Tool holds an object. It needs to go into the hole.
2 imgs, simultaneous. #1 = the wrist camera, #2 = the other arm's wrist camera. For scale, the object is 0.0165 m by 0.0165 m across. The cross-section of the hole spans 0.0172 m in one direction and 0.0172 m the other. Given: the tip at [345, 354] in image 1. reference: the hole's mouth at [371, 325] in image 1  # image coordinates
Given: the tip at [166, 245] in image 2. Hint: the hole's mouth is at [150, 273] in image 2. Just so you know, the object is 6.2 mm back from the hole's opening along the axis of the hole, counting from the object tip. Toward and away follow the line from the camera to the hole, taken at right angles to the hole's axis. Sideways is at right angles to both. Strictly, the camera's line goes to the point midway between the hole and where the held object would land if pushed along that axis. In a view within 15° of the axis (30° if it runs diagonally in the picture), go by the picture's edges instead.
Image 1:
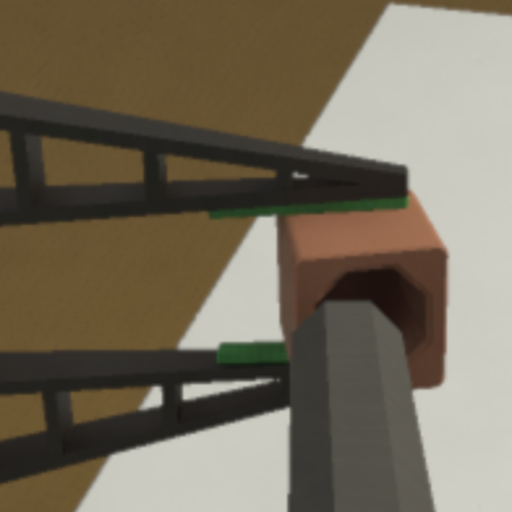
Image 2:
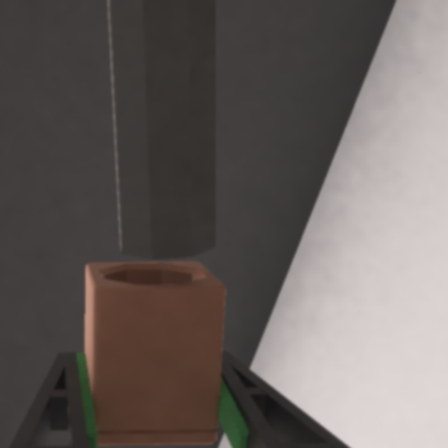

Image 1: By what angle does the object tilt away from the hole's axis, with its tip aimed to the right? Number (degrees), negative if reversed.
4

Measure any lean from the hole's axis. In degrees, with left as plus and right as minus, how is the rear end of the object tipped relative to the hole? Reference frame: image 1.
+4°

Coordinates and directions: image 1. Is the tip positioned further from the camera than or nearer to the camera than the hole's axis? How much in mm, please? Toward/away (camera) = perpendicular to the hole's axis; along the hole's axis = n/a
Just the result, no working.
0.3 mm further

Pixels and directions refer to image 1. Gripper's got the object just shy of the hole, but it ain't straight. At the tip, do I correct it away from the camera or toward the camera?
Toward

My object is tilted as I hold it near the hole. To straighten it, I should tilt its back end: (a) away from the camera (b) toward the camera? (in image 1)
a
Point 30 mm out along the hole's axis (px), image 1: [402, 404]
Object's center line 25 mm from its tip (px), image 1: [349, 412]
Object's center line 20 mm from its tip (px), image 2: [163, 132]
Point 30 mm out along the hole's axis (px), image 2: [155, 108]
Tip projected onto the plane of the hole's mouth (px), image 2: [165, 278]
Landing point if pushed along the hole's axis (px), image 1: [340, 339]

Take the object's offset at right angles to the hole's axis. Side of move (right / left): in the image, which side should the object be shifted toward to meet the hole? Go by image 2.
Left

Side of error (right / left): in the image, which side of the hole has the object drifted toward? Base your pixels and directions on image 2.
Right

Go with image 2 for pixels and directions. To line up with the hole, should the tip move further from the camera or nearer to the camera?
Further

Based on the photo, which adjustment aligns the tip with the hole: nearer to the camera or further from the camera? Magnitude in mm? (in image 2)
4.4 mm further
